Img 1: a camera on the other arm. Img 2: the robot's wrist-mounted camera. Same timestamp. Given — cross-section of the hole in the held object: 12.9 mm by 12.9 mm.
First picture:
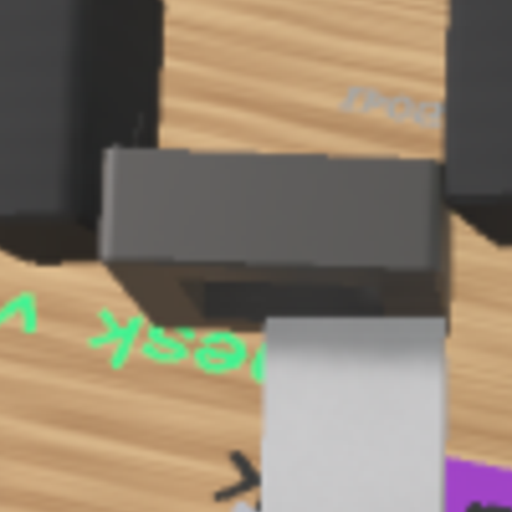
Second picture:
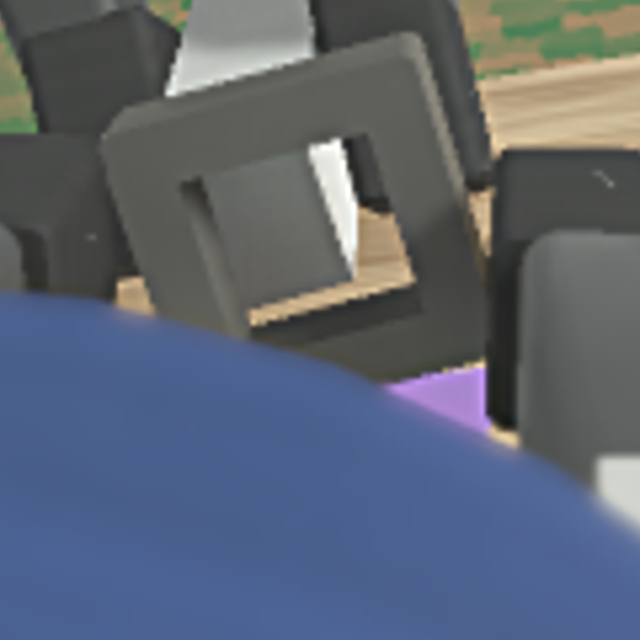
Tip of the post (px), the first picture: [359, 342]
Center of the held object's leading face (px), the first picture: [286, 303]
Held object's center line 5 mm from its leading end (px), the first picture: [289, 230]
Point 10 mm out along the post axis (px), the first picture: [362, 201]
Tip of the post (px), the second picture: [249, 231]
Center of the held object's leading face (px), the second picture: [312, 216]
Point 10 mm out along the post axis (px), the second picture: [240, 289]
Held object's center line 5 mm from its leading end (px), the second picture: [305, 238]
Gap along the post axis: 2 mm
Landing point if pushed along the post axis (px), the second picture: [313, 203]
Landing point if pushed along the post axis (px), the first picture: [285, 339]
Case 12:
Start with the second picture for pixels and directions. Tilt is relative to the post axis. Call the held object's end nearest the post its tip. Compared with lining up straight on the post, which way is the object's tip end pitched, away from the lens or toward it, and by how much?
Away from the lens, 4.5°
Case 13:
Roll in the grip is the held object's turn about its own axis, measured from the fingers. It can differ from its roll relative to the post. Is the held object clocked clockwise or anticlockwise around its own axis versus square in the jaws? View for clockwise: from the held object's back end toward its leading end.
Anticlockwise
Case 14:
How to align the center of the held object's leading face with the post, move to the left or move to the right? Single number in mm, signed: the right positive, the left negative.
-4
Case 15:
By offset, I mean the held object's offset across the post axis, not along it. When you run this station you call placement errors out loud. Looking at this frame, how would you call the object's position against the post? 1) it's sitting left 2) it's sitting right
2
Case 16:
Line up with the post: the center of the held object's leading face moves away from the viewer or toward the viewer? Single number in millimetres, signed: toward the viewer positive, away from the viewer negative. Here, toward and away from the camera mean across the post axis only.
-3
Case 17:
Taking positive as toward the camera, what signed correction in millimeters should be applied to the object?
-3 mm
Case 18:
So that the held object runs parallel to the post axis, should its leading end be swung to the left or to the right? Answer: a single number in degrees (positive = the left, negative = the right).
3.9
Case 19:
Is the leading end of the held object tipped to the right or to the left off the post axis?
Right
